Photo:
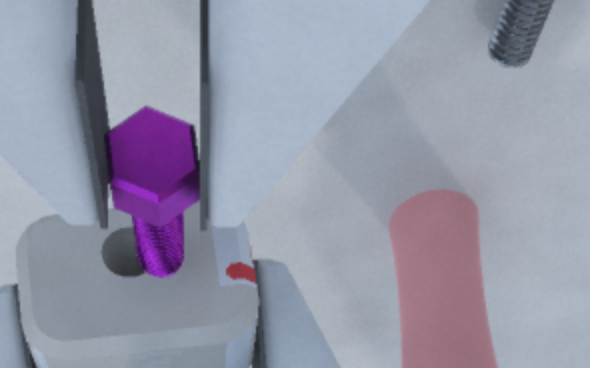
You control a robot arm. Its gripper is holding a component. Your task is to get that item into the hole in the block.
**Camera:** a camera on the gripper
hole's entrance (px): (129, 252)
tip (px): (161, 256)
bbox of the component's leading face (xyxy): [138, 234, 184, 278]
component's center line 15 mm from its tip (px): (155, 196)
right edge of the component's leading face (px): (184, 254)
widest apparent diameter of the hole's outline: 56 px
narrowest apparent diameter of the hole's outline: 50 px
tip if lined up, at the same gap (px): (128, 246)
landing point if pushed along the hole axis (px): (161, 261)
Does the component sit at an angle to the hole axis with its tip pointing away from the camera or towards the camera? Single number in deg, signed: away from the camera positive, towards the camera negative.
+6
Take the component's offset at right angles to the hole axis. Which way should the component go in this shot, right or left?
It should go left.
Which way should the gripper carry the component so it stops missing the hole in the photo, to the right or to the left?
It should carry it to the left.
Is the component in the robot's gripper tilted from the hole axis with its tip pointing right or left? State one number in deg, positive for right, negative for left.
+1
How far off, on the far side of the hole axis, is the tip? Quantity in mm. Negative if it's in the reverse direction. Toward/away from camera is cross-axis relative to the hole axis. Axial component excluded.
-1.7
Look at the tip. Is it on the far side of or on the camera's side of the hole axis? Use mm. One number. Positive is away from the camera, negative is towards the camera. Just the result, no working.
-1.7
